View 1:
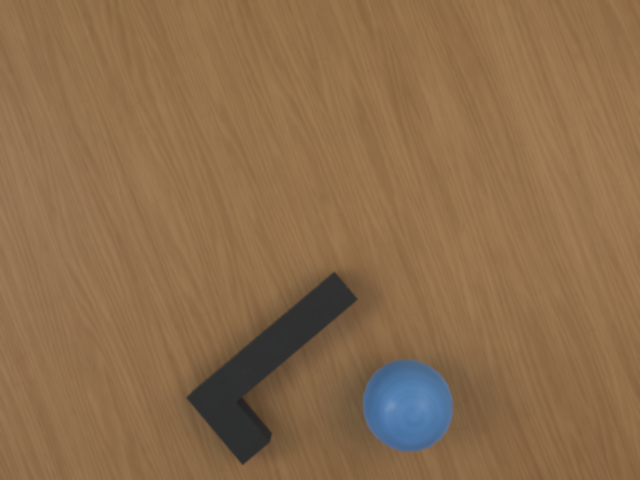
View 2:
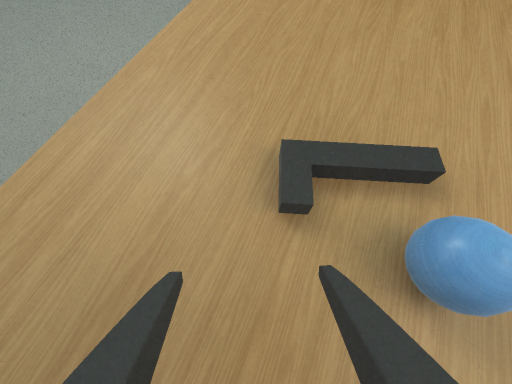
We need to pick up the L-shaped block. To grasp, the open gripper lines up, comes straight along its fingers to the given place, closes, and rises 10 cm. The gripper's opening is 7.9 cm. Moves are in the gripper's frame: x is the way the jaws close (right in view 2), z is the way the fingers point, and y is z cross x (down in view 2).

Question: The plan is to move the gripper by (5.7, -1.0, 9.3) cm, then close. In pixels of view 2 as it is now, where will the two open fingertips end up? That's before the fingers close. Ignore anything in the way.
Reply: (267, 199) and (349, 196)

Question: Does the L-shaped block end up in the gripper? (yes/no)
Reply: yes
